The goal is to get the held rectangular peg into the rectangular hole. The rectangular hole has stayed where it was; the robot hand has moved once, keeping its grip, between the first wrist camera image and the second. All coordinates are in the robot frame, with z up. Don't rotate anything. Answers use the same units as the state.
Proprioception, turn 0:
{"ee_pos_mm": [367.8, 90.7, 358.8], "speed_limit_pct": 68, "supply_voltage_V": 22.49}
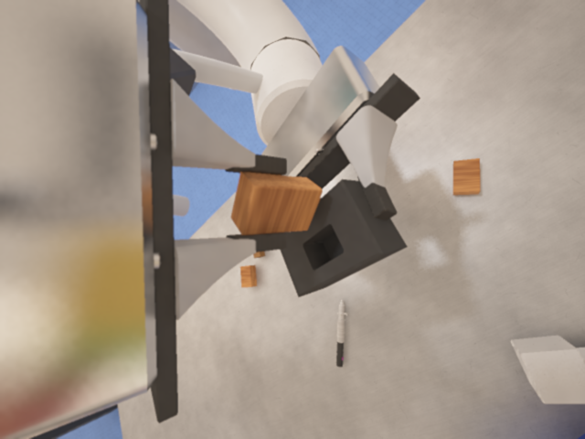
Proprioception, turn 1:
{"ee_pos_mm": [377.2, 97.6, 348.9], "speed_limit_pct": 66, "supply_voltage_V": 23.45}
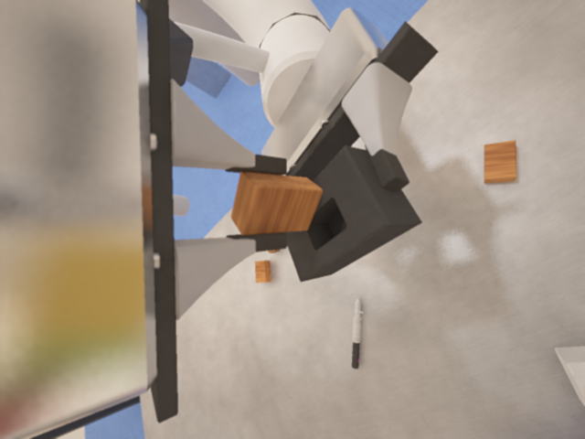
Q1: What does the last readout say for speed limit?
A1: 66%
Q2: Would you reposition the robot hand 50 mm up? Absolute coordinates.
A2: [377.2, 97.6, 398.9]
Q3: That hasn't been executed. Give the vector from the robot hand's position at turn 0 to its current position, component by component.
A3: [9.4, 6.9, -9.9]
